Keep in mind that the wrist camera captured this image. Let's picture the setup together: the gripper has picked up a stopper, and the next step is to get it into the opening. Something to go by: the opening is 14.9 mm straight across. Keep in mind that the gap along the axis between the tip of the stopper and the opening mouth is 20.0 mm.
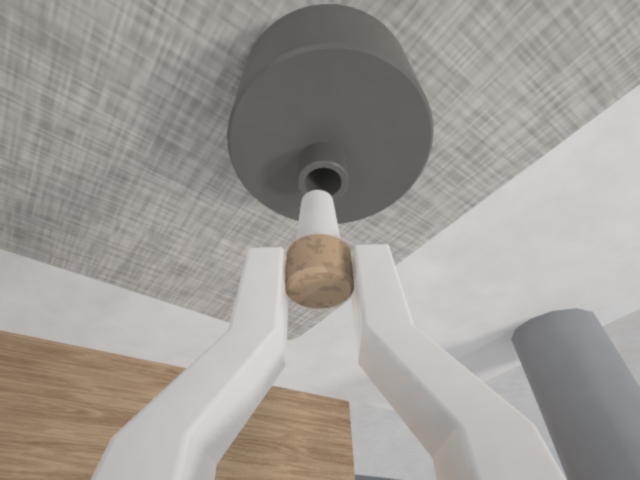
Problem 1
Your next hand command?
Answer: Move the stopper 0.002 m right and 0.007 m to the far side. Then guide it straight in.
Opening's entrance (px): (323, 183)
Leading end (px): (317, 202)
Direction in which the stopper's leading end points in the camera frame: [-0.02, -0.72, 0.69]
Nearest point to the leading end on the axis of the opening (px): (324, 217)
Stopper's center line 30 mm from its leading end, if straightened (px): (319, 269)
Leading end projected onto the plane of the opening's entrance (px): (316, 168)
